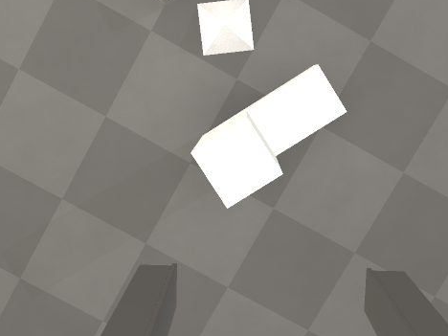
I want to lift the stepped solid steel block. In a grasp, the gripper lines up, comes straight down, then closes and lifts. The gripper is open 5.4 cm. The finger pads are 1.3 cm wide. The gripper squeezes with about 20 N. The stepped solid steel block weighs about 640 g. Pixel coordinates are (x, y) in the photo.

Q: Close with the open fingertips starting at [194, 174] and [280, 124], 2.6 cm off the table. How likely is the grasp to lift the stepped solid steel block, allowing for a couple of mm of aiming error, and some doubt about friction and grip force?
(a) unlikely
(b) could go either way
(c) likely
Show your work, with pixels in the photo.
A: Way in: clear.
The fingers overlap it by 3.6 cm from their tips.
Width at the pads: 3.0 cm
Once gripped, the pads press on it head-on.
Weight: about 640 g
Center of mass: [253, 140], 1.1 cm horizontally from the middle of where it's gripped
The pads can hold that.
Answer: c
